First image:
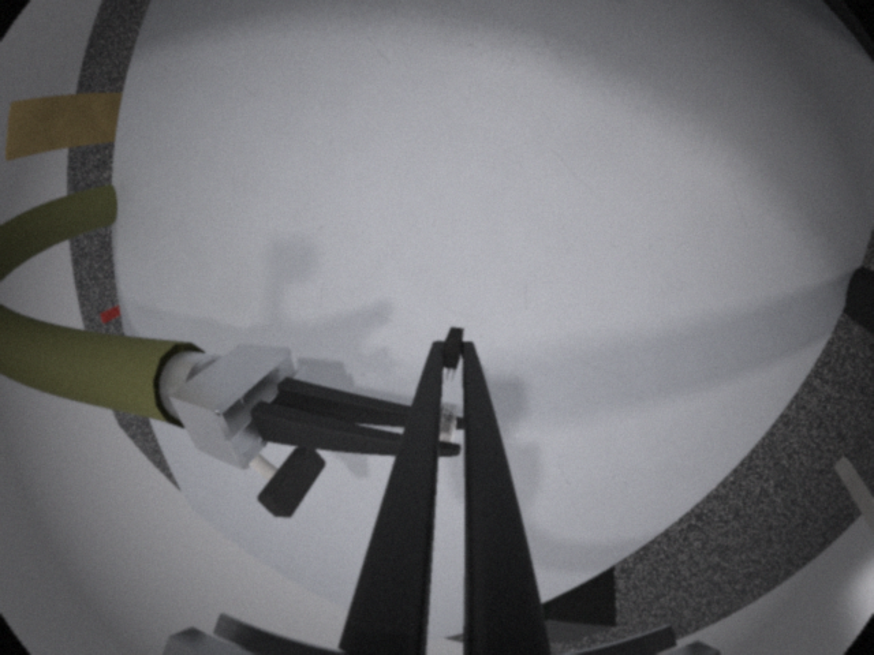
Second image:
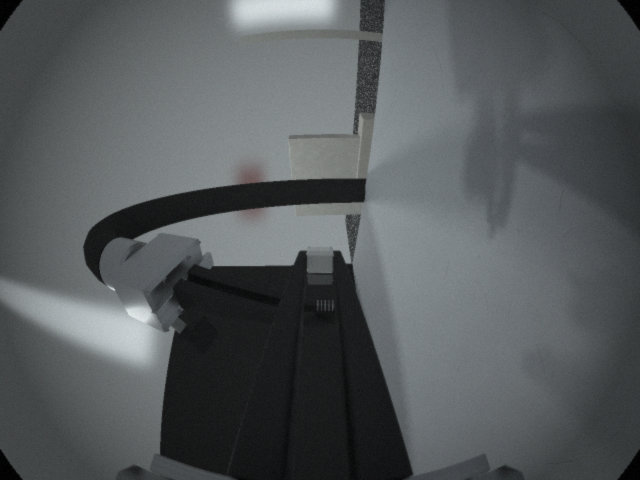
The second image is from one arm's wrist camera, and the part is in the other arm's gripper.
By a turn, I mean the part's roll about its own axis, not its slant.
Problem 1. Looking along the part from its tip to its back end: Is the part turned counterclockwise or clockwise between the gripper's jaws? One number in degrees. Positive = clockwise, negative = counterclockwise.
-10
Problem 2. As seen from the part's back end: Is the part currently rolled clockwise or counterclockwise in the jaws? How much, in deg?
10 degrees clockwise
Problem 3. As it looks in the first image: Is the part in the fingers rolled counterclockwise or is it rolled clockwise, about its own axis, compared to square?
Clockwise
